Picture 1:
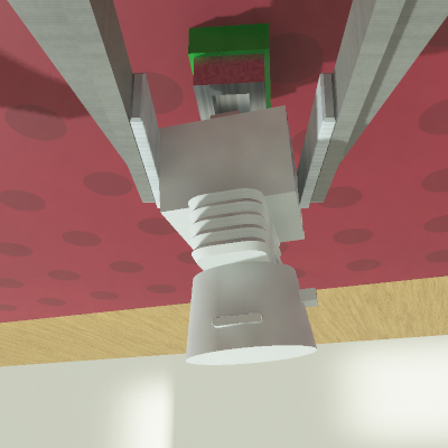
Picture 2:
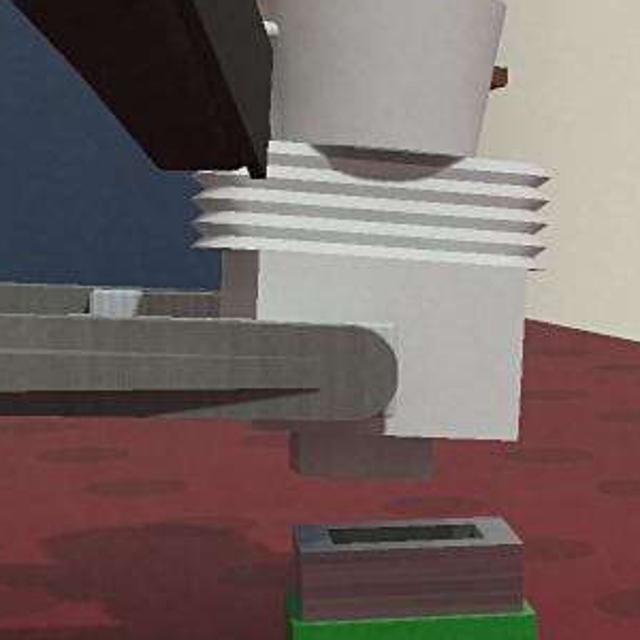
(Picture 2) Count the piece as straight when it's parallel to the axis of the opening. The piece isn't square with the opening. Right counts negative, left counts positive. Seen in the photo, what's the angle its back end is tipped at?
-3.9°

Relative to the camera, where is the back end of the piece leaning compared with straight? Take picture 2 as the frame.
Away from the camera

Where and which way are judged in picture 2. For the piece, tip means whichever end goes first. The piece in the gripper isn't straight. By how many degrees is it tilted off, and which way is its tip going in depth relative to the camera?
4.9°, tip toward the camera

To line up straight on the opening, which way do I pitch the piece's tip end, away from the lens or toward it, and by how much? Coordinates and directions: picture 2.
Away from the lens, 4.9°

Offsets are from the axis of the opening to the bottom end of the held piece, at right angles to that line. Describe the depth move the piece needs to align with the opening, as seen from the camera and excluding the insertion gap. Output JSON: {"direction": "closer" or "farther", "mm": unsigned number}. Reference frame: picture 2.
{"direction": "farther", "mm": 0.6}

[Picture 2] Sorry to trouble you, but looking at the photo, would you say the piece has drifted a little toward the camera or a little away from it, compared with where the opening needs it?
toward

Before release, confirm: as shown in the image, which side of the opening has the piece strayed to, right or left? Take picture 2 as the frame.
Left

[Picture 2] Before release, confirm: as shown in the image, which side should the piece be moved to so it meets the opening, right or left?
Right
